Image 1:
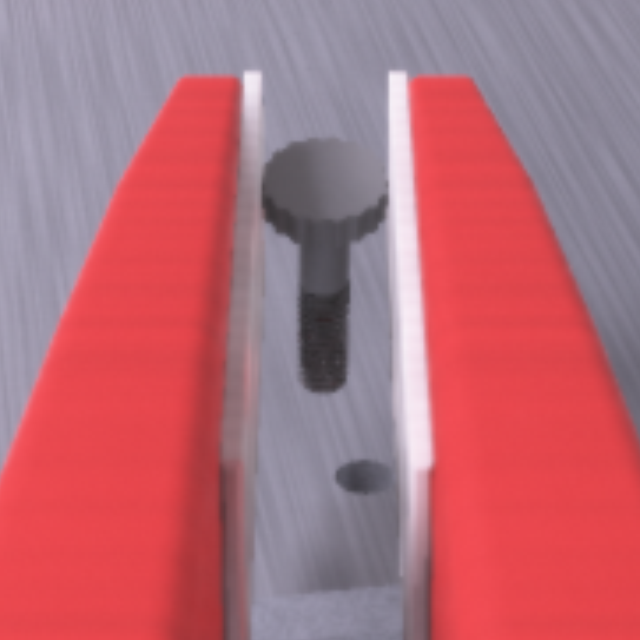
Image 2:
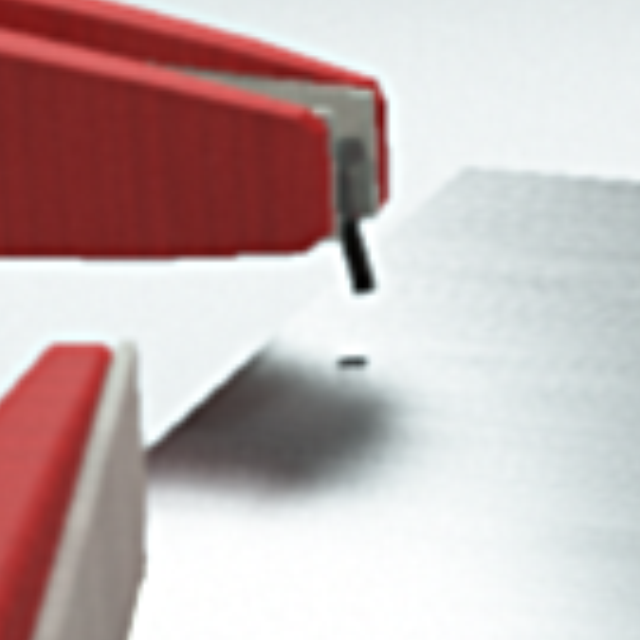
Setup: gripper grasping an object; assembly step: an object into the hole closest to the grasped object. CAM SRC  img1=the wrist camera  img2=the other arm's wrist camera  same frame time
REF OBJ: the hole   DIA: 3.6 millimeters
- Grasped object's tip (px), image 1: x=322, y=377
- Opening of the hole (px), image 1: x=365, y=477
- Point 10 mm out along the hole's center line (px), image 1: x=365, y=332
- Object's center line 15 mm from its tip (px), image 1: x=325, y=186
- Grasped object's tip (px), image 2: x=365, y=292
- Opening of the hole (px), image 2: x=352, y=361
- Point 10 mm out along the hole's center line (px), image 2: x=349, y=269
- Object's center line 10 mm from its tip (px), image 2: x=341, y=200
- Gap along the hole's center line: 0.67 cm
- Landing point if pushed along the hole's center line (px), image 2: x=367, y=354
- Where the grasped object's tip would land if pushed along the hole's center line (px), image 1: x=323, y=474
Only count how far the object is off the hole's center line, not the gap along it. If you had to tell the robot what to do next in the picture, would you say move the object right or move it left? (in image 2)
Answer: I'd say move it left.
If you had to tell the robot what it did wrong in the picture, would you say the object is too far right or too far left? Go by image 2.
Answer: I'd say it's too far right.
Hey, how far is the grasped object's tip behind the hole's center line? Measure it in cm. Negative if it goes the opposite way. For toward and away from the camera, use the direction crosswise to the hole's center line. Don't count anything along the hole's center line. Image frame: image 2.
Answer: 0.20
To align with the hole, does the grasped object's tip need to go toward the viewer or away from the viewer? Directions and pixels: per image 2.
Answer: Toward
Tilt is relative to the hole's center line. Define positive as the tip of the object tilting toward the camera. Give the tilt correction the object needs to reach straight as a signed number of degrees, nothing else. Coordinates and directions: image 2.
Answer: -7
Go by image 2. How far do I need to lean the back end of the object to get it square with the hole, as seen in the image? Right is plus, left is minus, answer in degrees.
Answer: 12°
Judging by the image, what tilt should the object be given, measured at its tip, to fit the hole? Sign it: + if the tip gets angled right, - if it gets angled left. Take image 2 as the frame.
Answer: -12°
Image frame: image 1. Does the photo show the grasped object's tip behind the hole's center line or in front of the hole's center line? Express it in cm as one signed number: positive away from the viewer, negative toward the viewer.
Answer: 0.03
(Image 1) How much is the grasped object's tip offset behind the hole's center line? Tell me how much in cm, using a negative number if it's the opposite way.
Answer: 0.03
